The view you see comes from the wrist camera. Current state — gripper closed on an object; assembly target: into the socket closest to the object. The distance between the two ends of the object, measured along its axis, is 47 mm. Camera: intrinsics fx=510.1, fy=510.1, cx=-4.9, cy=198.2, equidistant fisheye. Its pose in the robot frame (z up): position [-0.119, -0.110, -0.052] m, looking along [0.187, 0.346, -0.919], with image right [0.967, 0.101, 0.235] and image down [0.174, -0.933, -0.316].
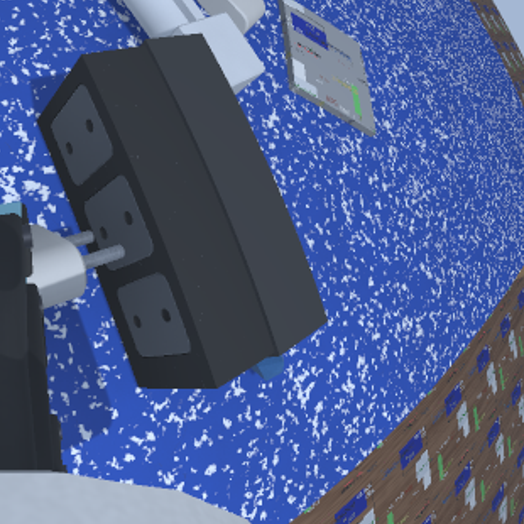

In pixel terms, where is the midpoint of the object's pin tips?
(106, 242)

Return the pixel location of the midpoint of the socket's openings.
(115, 226)

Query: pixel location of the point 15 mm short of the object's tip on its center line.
(67, 254)

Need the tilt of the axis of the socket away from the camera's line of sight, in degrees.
59

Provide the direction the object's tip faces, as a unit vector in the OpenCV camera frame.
[0.92, -0.23, 0.31]

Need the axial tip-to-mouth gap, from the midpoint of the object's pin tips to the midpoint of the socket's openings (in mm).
4.3

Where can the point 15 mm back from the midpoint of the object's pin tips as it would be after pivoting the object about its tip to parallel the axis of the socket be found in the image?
(68, 256)

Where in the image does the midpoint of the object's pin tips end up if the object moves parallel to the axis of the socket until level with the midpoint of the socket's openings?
(116, 239)

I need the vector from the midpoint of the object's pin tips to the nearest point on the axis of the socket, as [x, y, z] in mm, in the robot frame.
[-1.8, 3.7, 2.7]

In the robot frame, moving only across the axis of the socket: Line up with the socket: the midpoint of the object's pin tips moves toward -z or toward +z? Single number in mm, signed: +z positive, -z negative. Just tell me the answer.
2.7

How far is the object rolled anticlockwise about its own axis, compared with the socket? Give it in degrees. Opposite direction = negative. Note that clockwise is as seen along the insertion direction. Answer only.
-30

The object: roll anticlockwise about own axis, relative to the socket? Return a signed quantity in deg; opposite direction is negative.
-30

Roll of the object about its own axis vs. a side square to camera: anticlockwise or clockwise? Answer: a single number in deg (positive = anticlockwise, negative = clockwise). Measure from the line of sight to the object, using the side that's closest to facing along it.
-24

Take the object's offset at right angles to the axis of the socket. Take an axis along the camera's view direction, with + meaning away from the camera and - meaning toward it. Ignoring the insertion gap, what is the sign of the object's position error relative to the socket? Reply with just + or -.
+

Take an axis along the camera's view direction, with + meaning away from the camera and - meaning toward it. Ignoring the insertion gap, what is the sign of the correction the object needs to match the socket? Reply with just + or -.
-

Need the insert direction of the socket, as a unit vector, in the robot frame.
[0.90, 0.44, 0.00]

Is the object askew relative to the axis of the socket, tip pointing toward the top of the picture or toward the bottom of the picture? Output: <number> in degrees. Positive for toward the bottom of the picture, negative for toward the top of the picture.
2
